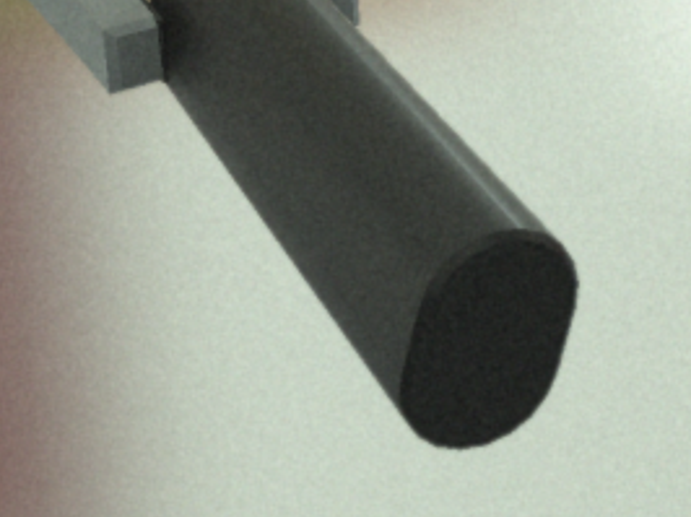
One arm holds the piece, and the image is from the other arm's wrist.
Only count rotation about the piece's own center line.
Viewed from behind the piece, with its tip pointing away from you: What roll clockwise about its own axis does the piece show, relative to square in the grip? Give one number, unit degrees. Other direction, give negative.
-17.9
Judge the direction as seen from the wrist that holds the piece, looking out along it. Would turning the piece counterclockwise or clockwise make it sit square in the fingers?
Clockwise
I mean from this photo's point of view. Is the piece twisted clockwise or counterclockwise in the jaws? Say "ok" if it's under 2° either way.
Clockwise
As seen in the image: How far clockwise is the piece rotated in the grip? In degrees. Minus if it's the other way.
+17.9
